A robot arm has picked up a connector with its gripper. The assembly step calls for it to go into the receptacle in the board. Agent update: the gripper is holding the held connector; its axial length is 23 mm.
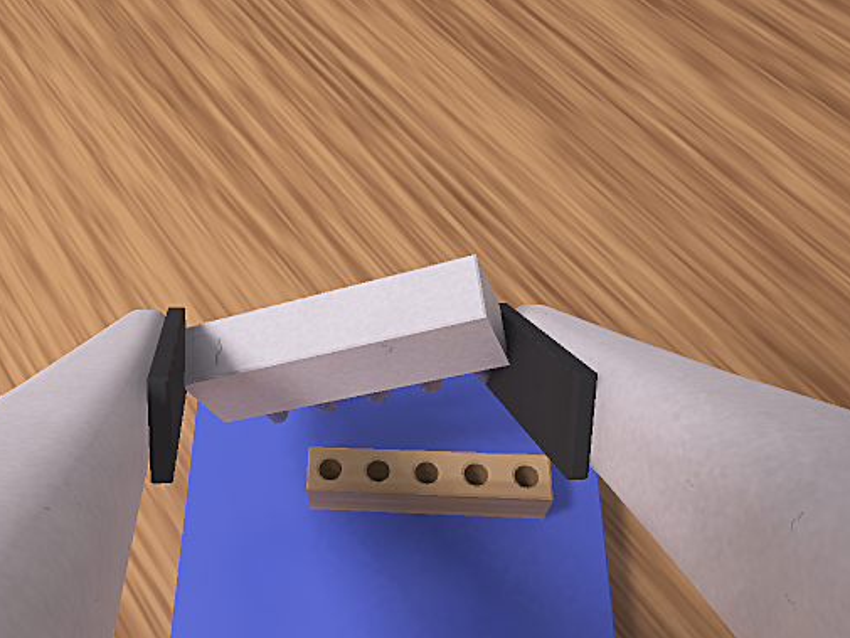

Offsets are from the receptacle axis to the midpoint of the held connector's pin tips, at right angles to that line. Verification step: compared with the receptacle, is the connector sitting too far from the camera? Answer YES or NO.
YES
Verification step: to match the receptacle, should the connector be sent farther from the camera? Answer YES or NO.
NO
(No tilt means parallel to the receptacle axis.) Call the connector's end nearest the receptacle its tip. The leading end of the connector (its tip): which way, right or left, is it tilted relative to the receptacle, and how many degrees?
Right, 18°
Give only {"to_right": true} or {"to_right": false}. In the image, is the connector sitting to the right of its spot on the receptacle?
{"to_right": false}
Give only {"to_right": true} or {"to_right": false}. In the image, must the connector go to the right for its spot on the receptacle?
{"to_right": true}
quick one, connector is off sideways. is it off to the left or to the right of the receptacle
to the left
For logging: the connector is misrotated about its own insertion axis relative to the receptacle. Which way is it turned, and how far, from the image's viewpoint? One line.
counterclockwise 5 degrees
